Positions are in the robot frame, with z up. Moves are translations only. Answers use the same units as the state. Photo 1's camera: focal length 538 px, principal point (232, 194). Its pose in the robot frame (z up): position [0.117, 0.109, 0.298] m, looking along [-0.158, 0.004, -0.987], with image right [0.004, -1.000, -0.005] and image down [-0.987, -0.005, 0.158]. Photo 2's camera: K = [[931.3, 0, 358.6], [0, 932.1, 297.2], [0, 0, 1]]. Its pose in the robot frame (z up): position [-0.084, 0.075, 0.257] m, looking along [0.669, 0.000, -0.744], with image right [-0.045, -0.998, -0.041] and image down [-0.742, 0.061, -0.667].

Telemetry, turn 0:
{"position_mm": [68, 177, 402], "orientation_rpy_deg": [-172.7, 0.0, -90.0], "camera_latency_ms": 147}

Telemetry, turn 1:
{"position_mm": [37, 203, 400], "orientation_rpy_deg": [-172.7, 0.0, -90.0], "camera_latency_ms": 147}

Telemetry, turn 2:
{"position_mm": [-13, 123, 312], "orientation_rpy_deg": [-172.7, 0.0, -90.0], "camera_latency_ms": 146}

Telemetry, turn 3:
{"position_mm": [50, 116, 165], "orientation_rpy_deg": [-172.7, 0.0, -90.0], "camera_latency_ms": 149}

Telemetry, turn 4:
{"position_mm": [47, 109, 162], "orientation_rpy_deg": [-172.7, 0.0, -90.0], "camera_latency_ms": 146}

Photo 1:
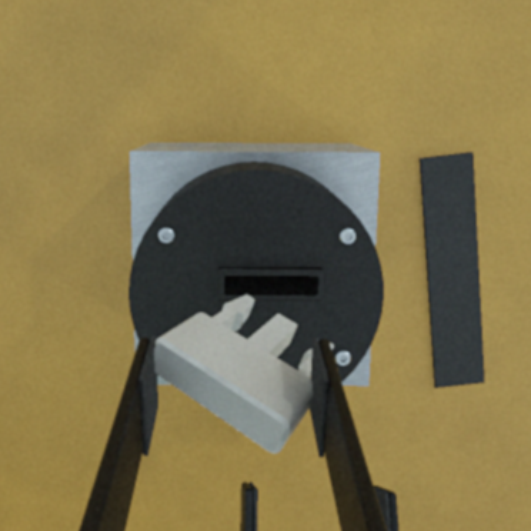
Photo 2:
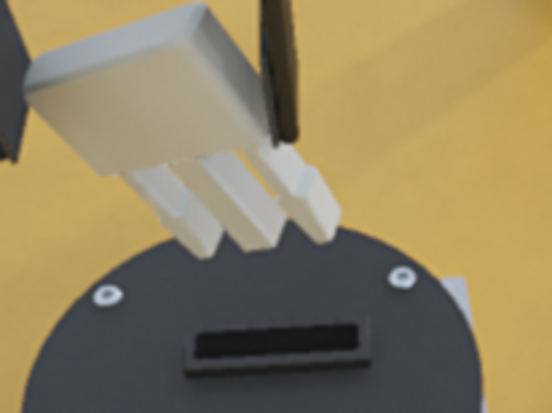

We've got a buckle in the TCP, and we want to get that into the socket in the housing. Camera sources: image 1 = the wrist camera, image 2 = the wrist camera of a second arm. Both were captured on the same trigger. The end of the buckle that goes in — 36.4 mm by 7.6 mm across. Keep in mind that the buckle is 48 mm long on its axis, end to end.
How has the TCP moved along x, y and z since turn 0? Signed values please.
[-21, -68, -240]
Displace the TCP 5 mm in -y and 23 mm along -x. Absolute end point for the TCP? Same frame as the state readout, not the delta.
[24, 104, 162]
